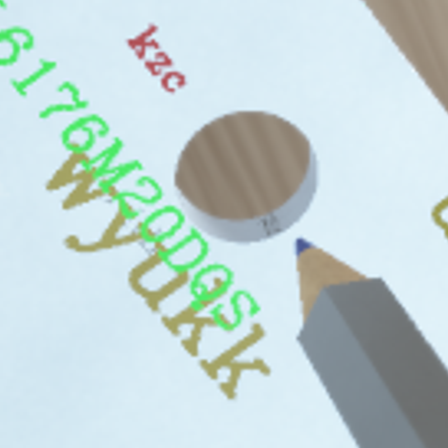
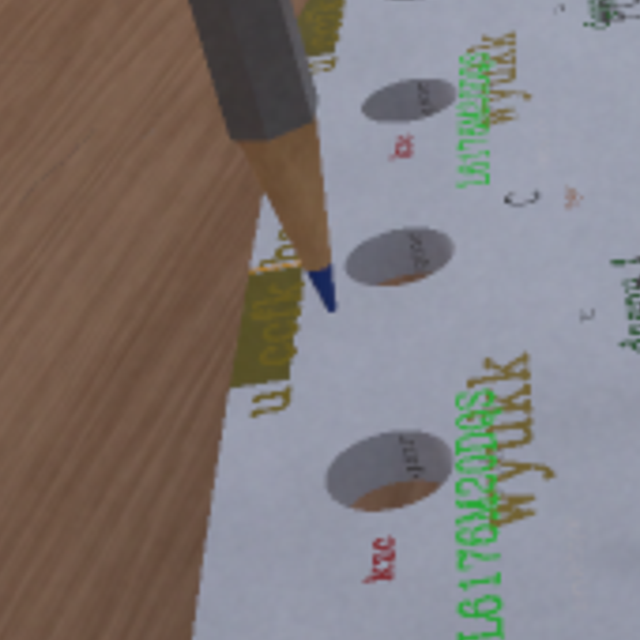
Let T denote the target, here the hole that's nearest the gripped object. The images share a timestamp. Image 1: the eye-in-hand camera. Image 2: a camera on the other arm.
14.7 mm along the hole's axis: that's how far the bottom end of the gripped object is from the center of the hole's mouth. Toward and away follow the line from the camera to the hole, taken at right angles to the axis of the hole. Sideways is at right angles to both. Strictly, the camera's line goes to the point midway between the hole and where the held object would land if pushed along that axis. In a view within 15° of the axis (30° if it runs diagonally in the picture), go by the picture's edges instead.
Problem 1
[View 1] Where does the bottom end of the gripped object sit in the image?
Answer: [300, 242]

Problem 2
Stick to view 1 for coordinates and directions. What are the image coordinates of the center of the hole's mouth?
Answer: [247, 177]

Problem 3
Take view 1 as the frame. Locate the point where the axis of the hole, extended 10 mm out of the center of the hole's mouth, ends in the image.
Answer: [261, 222]

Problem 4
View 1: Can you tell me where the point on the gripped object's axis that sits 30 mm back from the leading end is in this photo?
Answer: [412, 418]

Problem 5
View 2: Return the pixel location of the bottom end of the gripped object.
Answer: [332, 310]

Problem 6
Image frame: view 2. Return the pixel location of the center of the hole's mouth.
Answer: [389, 470]

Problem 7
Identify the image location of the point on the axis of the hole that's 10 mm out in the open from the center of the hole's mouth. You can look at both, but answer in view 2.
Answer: [365, 366]

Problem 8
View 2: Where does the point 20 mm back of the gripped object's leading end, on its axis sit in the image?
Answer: [261, 73]

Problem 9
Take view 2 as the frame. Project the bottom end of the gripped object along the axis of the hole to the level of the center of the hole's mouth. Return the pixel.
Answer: [368, 464]

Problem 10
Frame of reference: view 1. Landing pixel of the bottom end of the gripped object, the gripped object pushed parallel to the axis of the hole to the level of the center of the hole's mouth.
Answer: [275, 174]

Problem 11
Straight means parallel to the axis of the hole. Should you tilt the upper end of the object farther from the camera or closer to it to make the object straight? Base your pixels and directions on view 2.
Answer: closer

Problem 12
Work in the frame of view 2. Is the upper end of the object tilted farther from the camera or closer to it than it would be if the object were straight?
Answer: farther

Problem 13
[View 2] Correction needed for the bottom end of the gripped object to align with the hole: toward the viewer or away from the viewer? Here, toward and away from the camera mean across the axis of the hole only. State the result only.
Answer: toward

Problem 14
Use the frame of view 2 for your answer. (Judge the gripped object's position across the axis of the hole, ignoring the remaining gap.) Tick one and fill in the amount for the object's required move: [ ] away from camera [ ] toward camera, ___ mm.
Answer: Toward camera, 1.4 mm

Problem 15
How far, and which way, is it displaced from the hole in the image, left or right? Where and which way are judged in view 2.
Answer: 1.5 mm left

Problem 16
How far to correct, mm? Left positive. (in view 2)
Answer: -1.5 mm

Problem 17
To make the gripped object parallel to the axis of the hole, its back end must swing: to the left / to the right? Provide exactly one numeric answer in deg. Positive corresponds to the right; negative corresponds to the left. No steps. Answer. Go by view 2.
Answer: 4

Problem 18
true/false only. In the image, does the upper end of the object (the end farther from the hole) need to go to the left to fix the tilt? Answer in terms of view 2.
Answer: false

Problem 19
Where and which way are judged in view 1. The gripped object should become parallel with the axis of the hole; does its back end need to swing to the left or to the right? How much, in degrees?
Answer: left, 5°

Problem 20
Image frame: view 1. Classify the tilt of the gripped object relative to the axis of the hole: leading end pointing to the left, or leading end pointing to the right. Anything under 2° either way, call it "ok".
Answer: left

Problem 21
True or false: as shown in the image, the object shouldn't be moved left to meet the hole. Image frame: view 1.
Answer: False
